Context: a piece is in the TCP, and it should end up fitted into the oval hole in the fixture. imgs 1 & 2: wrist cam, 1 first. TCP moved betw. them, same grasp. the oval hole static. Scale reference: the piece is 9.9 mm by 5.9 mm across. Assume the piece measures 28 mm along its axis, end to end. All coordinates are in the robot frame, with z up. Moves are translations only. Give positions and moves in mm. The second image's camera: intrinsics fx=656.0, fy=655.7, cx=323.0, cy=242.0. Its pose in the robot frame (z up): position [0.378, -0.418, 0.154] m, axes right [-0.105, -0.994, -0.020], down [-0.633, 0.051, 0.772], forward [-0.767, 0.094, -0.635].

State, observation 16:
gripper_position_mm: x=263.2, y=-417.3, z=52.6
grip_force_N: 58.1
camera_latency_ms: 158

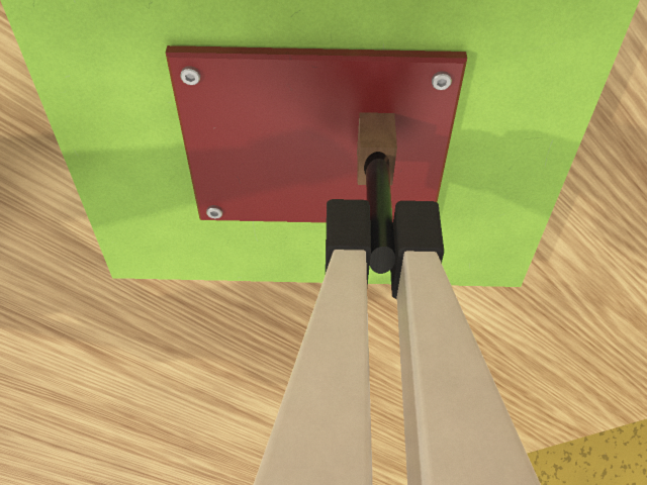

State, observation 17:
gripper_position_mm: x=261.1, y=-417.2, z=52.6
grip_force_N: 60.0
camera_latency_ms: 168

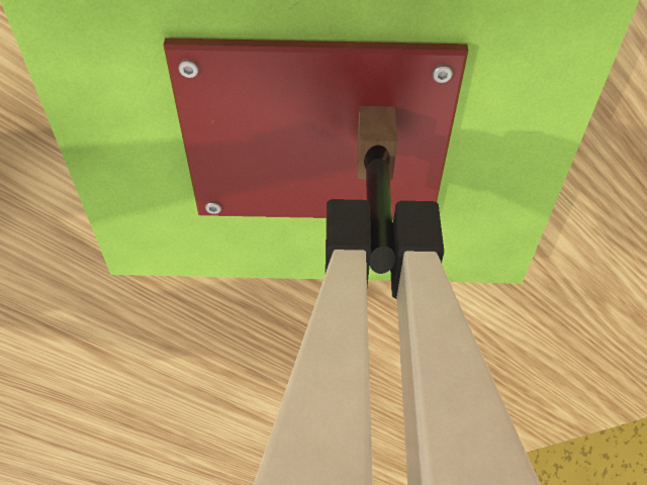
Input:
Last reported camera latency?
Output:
168 ms

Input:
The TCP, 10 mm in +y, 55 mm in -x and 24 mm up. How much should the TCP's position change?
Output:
x=-55.0, y=10.0, z=24.0
